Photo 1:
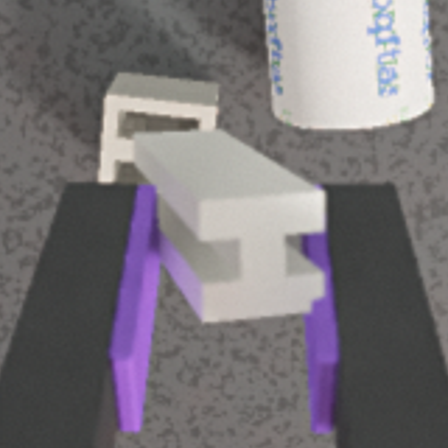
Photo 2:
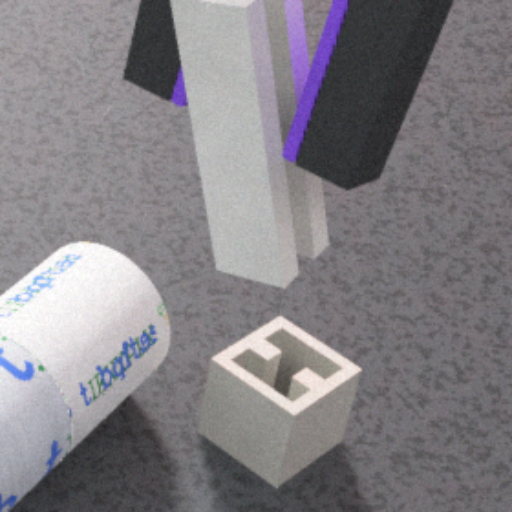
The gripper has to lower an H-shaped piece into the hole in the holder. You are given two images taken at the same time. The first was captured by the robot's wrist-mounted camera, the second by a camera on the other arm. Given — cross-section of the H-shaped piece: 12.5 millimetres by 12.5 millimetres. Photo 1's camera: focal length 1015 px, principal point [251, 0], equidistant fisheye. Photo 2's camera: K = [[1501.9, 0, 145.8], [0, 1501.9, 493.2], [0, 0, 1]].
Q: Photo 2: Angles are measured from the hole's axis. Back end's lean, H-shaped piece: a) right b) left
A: b
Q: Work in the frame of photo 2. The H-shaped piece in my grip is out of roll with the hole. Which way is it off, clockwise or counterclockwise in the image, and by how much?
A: Counterclockwise, by 6°.
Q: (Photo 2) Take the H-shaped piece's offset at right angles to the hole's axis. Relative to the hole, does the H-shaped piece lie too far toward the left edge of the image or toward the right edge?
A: It lies too far toward the left edge.
